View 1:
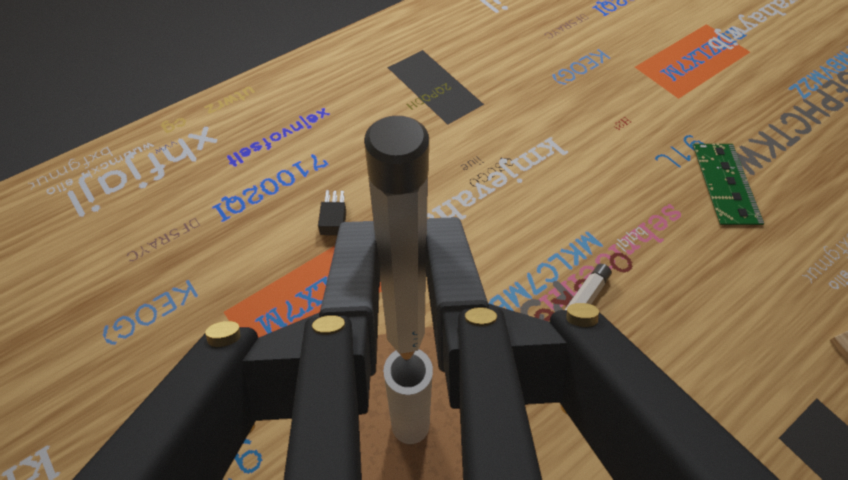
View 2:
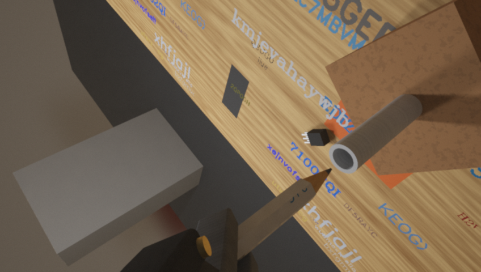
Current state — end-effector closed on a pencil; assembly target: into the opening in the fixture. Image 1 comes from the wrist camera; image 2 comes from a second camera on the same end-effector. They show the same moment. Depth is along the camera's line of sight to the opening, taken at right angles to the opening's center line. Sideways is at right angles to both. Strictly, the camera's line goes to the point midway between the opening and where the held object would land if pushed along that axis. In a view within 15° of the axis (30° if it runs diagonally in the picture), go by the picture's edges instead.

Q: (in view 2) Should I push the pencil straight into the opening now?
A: Yes. It's lined up and straight, so slide it straight in.
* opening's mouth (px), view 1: (408, 370)
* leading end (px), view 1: (407, 359)
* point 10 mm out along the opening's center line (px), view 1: (407, 358)
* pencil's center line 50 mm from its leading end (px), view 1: (403, 281)
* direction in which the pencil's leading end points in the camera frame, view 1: [-0.01, 0.55, 0.84]
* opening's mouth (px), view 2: (342, 159)
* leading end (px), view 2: (331, 169)
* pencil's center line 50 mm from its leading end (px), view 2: (251, 232)
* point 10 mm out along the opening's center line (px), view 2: (330, 169)
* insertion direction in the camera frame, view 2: [0.74, -0.43, 0.51]
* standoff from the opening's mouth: 9.4 mm
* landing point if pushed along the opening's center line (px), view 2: (343, 159)
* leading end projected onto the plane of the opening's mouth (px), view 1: (407, 370)
